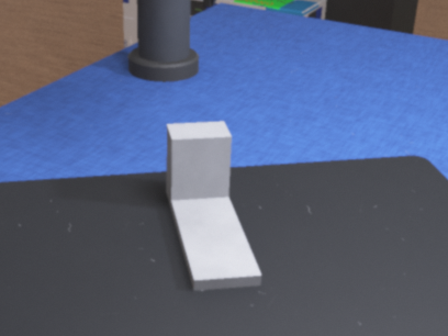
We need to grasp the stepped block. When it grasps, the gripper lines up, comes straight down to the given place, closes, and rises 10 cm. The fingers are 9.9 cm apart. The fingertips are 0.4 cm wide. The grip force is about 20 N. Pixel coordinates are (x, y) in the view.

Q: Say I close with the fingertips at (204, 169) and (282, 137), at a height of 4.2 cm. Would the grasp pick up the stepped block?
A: No
